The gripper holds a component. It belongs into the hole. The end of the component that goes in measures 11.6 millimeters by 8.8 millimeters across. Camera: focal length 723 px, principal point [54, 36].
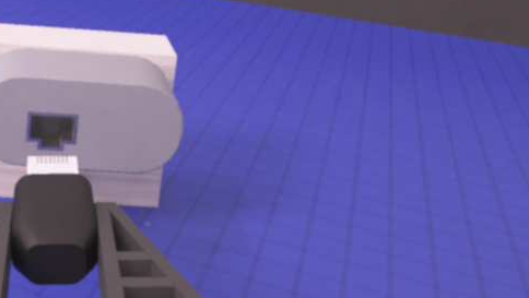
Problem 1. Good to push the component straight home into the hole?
No. Roll the component 4.3 degrees clockwise, as seen from its rear end. Then guide it straight in.
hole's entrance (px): [52, 128]
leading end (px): [52, 168]
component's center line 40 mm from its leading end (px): [55, 264]
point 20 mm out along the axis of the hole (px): [51, 160]
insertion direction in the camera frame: [0.00, -0.27, 0.96]
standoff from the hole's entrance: 24.9 mm
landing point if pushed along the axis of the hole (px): [52, 128]
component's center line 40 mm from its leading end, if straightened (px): [51, 264]
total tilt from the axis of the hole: 1.0 degrees
